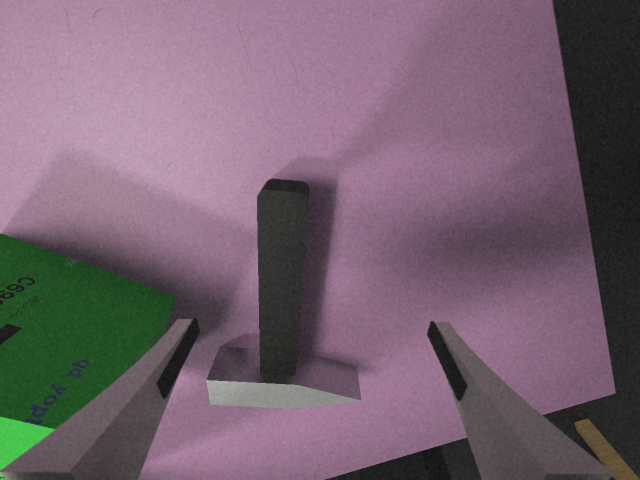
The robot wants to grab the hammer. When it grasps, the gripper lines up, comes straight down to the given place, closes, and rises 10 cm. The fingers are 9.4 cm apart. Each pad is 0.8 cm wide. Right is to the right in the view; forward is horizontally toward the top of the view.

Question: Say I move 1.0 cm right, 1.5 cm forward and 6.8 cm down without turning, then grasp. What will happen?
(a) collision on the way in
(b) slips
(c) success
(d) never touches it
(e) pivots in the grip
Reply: e
